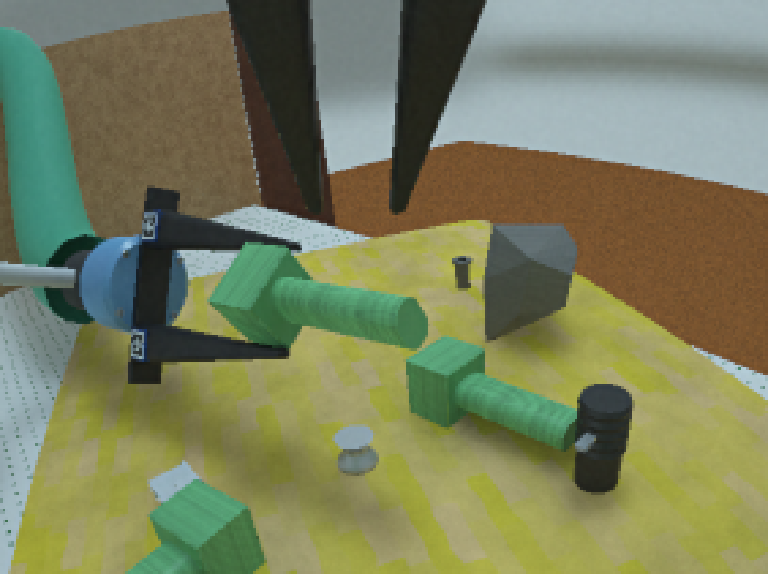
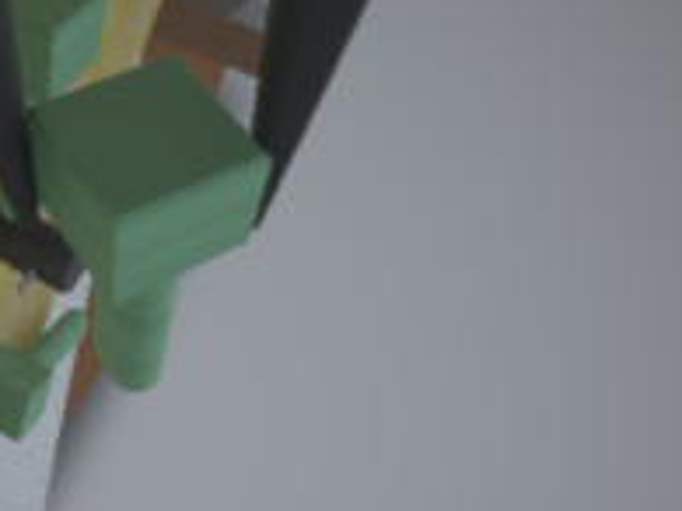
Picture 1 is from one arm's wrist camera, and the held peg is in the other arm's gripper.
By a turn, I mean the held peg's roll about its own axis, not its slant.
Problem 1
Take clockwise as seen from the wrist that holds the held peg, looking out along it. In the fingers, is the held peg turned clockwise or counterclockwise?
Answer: Counterclockwise

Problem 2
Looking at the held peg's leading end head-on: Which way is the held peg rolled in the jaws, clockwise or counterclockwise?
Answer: Clockwise

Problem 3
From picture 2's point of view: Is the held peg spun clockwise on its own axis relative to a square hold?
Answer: No
